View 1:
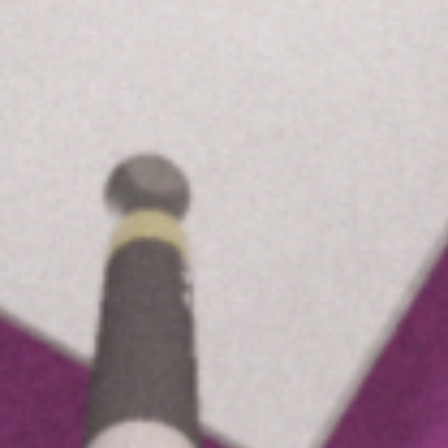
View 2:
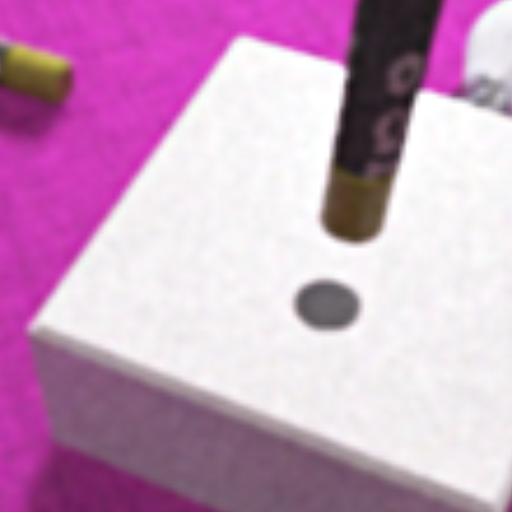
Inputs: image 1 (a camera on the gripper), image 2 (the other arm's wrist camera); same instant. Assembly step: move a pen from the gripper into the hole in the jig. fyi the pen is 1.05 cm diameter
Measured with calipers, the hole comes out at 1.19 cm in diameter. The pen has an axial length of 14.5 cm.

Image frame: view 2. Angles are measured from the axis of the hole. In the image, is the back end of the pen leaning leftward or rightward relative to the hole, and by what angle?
Rightward, 4°

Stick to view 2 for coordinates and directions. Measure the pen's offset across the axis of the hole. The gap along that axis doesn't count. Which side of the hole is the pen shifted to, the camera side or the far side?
The camera side, 2.0 mm.

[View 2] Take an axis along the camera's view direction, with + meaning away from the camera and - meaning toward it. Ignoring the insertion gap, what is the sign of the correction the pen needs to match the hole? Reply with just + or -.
+

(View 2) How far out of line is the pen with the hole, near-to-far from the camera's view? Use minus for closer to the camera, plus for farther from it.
-2.0 mm

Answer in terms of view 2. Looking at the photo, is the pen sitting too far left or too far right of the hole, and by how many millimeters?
Too far right, 2.2 mm
